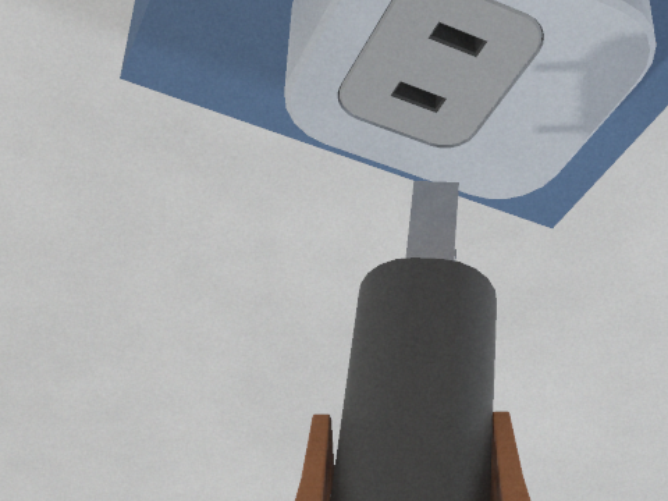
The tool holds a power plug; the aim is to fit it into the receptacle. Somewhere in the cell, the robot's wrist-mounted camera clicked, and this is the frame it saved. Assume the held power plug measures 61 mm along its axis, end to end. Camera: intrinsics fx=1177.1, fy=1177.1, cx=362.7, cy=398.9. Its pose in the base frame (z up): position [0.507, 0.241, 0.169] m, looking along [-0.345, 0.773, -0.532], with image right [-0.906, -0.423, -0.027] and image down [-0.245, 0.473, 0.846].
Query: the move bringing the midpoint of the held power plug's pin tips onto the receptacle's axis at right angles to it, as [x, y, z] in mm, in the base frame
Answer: [1.6, -4.0, 0.0]
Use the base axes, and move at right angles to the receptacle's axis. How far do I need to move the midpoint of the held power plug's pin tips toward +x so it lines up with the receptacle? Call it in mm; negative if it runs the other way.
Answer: 2
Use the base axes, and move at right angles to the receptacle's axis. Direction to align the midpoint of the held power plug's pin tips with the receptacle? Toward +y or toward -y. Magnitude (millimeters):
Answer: -y, 4 mm
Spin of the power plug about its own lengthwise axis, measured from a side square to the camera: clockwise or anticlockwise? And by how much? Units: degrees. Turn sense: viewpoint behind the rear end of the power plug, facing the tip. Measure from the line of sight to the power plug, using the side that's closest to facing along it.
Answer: anticlockwise, 3°
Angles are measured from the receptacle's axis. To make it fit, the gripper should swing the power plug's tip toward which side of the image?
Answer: Left
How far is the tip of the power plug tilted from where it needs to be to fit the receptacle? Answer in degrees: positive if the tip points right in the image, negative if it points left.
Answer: +4°
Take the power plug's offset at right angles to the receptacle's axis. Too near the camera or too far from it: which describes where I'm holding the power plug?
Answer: Too far from it.
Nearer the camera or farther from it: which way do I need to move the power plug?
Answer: Nearer the camera.
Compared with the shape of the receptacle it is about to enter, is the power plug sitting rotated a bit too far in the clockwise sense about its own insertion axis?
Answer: No
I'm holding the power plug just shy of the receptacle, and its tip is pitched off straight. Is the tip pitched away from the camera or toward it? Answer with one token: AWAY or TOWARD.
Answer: AWAY
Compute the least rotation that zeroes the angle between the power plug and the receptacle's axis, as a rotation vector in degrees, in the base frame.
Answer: [-4, -6, 0]
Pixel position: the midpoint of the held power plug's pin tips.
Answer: [435, 217]
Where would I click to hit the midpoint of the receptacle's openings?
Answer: [437, 69]
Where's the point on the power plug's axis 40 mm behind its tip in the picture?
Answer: [416, 439]
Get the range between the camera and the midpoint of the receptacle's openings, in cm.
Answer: 18.7 cm
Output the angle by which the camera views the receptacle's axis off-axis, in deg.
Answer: 42°
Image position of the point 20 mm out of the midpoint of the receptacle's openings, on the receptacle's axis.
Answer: [438, 166]
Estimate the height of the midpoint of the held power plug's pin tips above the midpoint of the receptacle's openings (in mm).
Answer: 26 mm
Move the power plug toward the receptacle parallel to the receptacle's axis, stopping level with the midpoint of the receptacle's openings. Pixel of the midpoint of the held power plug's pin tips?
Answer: [434, 90]
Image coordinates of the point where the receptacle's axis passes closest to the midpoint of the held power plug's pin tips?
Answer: [439, 197]
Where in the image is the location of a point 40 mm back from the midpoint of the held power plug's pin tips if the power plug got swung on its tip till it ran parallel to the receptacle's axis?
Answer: [437, 461]
